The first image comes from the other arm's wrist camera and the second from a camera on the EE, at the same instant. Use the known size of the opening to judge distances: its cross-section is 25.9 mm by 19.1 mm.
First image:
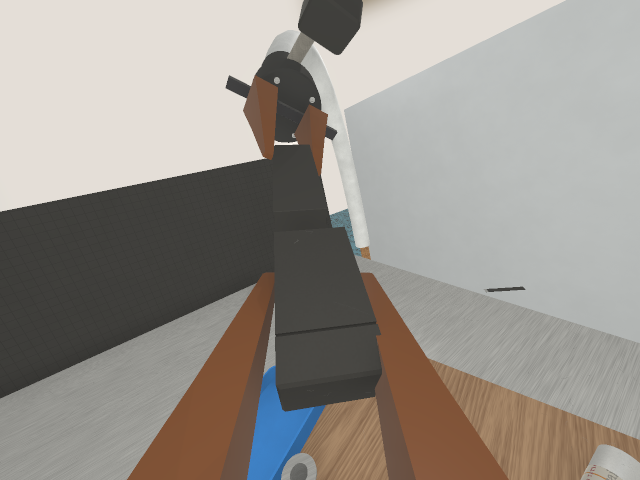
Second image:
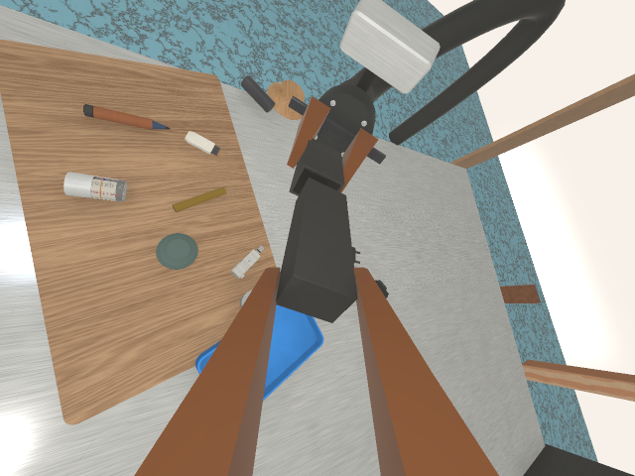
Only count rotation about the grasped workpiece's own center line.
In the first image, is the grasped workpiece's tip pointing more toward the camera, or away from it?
Toward
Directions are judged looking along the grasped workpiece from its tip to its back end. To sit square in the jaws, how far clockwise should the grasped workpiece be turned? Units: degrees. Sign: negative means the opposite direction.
27.0
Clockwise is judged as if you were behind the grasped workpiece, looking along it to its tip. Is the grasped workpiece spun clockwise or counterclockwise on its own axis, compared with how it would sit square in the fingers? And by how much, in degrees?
Clockwise, 27.0 degrees
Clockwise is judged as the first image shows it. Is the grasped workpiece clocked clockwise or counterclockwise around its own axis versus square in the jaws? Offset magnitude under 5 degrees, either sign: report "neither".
Counterclockwise
